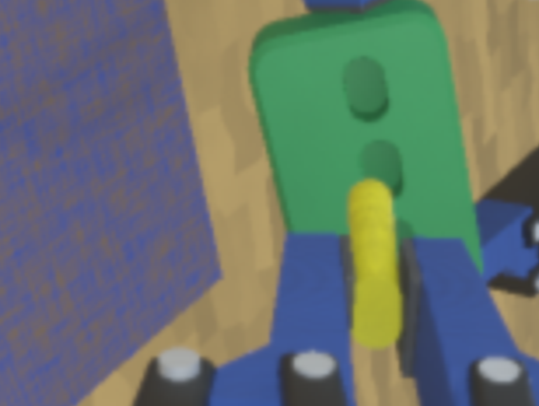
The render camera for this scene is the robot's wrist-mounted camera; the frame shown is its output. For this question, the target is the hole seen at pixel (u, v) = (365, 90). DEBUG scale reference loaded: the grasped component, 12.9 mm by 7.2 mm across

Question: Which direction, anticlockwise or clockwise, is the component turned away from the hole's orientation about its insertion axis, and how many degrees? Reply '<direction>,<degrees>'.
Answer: clockwise,9
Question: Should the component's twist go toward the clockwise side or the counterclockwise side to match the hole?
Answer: counterclockwise
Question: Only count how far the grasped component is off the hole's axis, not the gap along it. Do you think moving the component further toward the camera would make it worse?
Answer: No
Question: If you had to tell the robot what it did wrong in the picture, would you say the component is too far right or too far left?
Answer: I'd say it's too far left.
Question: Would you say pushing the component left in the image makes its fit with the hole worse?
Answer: Yes
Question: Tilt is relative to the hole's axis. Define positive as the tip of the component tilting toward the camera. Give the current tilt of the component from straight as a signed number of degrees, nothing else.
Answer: 5
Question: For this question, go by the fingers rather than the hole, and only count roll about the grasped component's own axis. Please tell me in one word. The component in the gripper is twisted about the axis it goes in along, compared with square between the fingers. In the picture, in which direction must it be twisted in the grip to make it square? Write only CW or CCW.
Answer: CW
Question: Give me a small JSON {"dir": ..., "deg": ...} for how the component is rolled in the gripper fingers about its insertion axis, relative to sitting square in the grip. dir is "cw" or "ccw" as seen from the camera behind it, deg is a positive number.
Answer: {"dir": "ccw", "deg": 5}
